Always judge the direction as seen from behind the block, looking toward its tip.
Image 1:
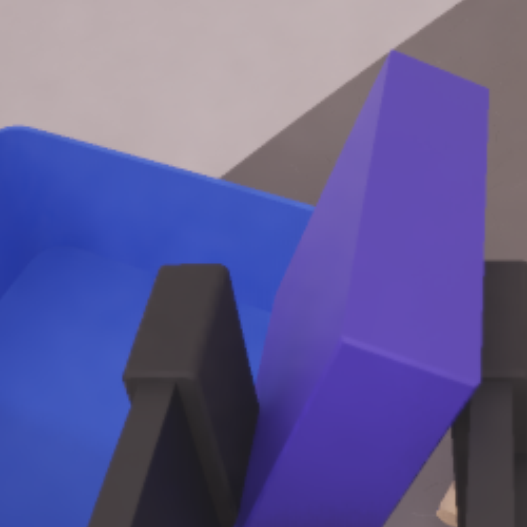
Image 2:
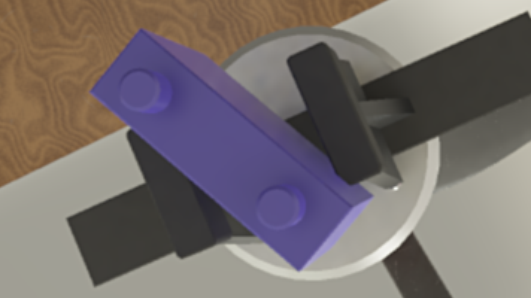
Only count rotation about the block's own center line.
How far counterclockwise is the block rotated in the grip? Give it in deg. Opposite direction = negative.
-26
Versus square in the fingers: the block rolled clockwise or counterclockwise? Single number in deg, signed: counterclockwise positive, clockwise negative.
-26
